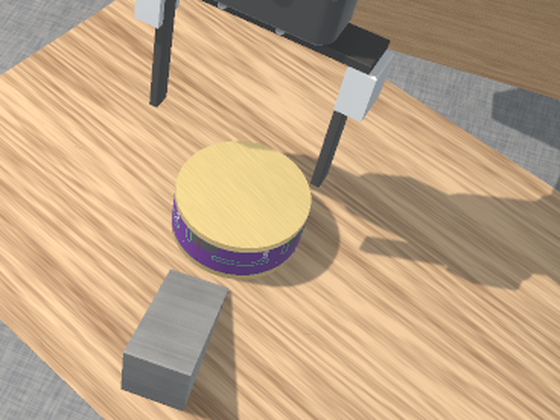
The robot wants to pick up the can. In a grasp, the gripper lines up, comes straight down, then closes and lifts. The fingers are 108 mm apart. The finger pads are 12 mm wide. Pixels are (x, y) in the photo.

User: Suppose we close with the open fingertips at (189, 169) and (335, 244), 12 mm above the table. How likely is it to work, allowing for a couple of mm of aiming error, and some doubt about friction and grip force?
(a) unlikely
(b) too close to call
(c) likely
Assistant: c
